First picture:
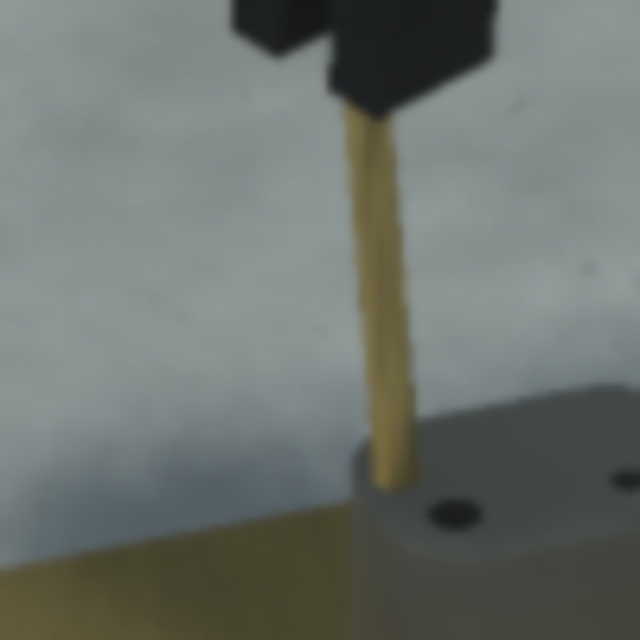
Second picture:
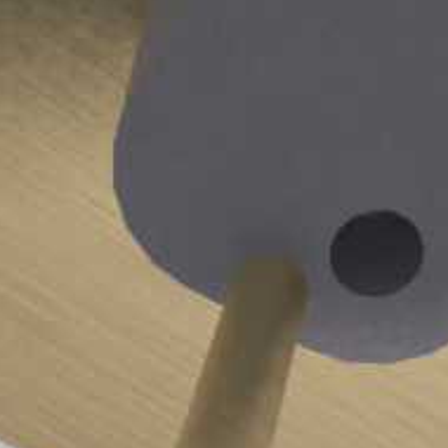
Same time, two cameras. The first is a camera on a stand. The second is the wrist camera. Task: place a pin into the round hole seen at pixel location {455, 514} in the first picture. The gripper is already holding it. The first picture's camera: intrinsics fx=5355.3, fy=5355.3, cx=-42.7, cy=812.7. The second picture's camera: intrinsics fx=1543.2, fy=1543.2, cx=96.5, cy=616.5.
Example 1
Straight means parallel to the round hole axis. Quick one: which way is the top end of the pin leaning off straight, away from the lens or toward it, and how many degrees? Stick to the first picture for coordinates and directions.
Away from the lens, 5°

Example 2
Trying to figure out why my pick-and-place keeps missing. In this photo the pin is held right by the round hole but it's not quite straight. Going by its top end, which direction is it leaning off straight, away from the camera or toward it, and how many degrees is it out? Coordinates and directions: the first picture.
Away from the camera, 5°

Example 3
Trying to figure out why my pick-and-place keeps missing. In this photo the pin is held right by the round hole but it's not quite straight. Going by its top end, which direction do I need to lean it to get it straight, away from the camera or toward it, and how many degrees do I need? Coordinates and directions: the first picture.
Toward the camera, 5°

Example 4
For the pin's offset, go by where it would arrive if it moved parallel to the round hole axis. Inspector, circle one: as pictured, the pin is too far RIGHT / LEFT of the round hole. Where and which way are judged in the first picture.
Left

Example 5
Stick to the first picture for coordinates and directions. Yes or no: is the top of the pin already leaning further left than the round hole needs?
yes

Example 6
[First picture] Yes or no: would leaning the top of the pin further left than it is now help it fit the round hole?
no

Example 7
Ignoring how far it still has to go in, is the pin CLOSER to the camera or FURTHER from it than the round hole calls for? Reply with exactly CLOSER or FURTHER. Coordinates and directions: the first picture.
FURTHER
